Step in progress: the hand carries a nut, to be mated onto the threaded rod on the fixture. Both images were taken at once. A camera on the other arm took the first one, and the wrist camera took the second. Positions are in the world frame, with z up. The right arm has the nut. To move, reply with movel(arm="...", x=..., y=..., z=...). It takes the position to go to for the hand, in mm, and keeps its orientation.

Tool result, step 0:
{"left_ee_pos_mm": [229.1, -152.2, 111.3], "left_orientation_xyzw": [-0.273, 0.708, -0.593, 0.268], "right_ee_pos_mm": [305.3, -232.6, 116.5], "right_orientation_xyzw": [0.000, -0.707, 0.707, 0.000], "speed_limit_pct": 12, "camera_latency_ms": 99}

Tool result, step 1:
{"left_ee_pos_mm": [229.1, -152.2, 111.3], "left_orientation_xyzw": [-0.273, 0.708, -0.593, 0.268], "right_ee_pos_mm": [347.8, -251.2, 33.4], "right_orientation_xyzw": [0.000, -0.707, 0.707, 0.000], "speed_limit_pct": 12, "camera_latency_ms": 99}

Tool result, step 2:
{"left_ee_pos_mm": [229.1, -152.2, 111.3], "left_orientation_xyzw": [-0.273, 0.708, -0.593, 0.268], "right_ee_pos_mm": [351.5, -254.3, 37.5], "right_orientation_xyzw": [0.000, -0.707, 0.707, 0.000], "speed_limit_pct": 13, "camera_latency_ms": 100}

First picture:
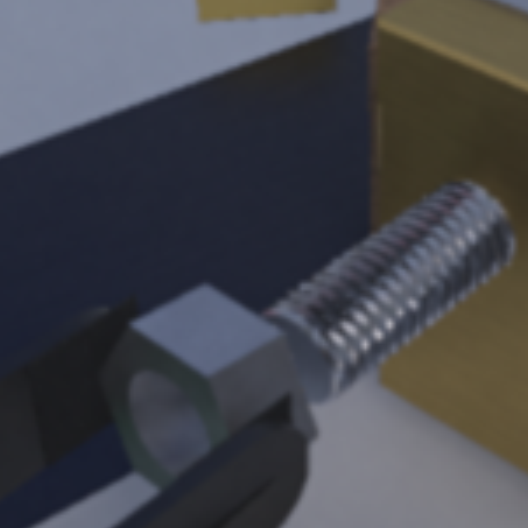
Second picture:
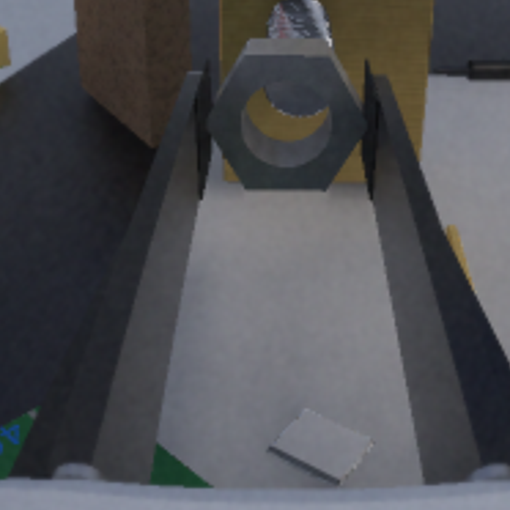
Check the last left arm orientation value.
[-0.273, 0.708, -0.593, 0.268]
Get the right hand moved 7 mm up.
movel(arm="right", x=351.5, y=-254.3, z=44.5)
